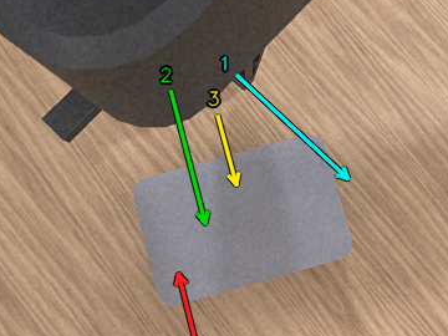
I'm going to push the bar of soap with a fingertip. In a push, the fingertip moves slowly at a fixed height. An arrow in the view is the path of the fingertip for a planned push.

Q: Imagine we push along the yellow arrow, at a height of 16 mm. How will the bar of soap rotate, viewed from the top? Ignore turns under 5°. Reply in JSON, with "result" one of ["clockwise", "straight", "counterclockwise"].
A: {"result": "straight"}

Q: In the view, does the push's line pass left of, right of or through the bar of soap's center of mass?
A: Through it

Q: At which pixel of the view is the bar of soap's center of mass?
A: [242, 218]

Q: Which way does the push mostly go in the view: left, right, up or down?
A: down

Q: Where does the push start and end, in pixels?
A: From [217, 116] to [236, 184]
